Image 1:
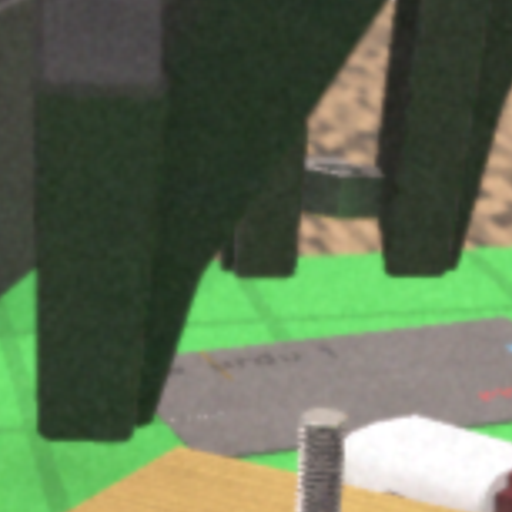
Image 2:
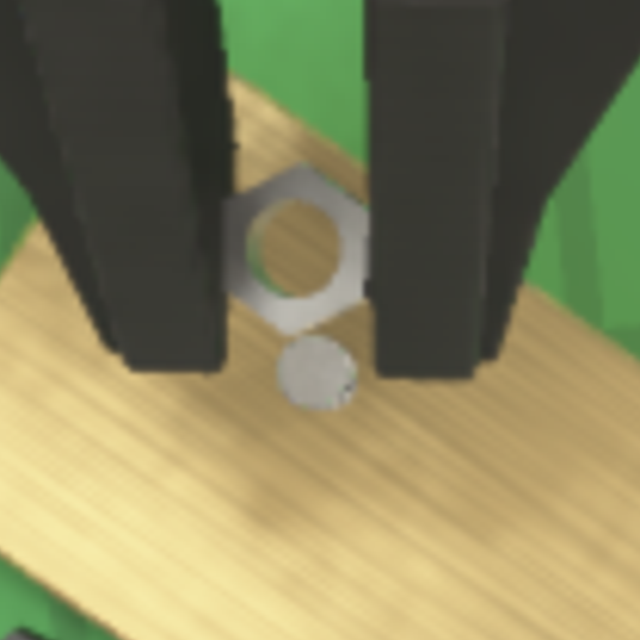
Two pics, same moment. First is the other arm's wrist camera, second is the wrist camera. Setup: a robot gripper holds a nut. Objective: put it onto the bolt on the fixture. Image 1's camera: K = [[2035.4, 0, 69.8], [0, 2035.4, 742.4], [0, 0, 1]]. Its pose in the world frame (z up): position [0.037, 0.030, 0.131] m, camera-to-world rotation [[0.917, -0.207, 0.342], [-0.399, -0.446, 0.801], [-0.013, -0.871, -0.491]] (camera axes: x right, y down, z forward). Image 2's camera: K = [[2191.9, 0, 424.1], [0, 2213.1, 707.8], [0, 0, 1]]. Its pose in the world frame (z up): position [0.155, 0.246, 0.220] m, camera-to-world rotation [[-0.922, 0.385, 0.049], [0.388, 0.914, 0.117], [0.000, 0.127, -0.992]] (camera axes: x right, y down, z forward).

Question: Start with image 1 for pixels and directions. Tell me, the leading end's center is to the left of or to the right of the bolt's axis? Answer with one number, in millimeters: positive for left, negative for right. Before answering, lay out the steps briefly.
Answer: Leading end at (333, 212), bolt at (323, 416)
Gap along the axis ≈ 27.5 mm
Pushed straight on, it lands at (322, 437)
Its miss has a component of 0.1 px left
Scale that way ≈ 8.16 px/mm
Offset = 0.1 / 8.16 = 0.0 mm
Answer: 0.0
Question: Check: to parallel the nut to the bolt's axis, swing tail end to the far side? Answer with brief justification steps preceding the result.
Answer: If it were straight, the nut would be seen about 75° from end-on
It's seen about 80° from end-on
Its tail end leans 80 - 75 = 5° to the far side, so its leading end points to the near side
Answer: No
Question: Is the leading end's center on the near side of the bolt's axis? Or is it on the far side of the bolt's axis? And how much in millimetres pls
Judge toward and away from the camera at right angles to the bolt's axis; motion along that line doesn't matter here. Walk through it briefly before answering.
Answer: Leading end at (333, 212), bolt at (323, 416)
Gap along the axis ≈ 27.5 mm
Pushed straight on, it lands at (322, 437)
Its miss has a component of 21.6 px to the near side
Scale that way ≈ 2.88 px/mm
Offset = 21.6 / 2.88 = 7.5 mm
Answer: 7.5 mm to the near side
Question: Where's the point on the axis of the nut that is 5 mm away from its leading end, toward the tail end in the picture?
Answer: (340, 168)
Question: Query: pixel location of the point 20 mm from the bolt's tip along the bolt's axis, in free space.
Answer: (331, 258)
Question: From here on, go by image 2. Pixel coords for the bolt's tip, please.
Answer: (313, 371)
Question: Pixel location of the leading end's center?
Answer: (307, 250)
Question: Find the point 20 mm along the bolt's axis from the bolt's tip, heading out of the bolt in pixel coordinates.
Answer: (299, 365)
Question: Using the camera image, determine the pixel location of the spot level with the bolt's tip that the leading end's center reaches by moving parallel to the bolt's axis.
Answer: (325, 277)
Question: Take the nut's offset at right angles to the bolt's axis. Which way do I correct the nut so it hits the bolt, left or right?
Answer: left
